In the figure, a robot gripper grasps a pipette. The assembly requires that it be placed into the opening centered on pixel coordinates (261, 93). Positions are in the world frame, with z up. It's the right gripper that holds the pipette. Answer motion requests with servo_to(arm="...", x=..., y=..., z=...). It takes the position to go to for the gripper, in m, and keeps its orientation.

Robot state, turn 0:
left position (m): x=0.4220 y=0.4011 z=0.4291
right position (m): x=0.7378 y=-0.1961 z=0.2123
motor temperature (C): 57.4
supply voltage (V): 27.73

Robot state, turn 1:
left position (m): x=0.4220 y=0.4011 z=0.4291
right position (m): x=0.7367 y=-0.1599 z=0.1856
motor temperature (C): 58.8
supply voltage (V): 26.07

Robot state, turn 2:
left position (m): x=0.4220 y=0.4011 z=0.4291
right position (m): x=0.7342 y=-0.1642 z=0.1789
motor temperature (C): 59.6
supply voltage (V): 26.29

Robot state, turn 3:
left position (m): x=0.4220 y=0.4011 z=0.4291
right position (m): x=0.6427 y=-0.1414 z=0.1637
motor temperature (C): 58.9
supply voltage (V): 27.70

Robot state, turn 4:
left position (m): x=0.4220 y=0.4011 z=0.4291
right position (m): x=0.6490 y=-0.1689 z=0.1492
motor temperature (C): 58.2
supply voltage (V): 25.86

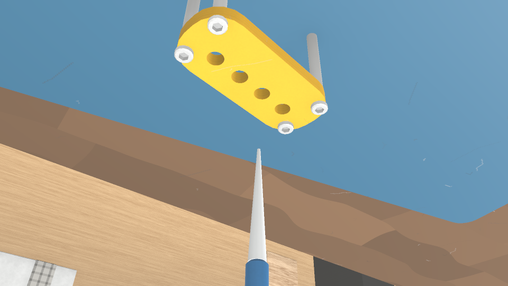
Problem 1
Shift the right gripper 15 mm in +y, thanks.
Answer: servo_to(arm="right", x=0.6490, y=-0.1539, z=0.1492)

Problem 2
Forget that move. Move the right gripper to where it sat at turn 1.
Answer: servo_to(arm="right", x=0.7367, y=-0.1599, z=0.1856)

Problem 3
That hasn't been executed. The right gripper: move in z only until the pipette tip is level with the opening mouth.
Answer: servo_to(arm="right", x=0.6490, y=-0.1689, z=0.1283)
